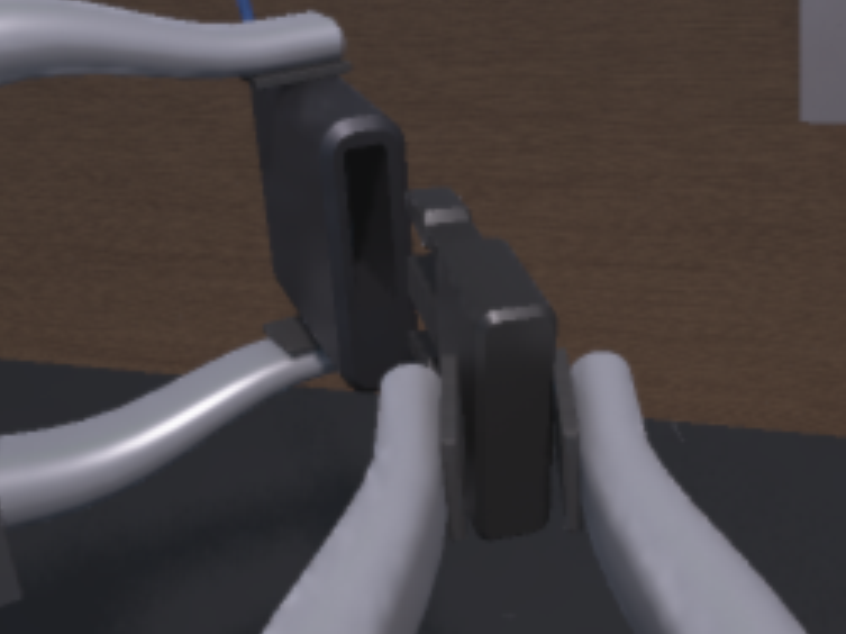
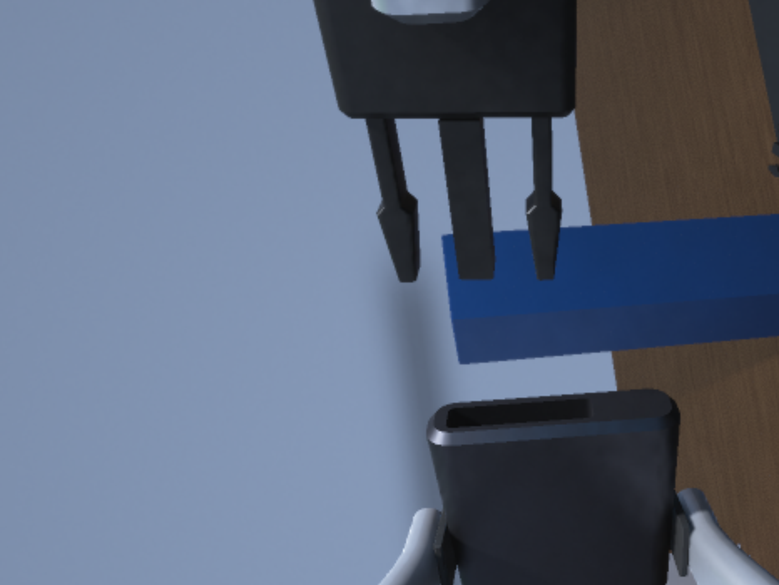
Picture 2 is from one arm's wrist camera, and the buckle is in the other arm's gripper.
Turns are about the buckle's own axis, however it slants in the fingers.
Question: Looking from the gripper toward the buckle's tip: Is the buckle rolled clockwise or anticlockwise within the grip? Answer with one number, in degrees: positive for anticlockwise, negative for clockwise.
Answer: -4
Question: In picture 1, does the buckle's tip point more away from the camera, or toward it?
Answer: Away
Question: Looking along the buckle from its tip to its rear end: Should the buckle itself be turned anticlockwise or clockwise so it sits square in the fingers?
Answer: Clockwise
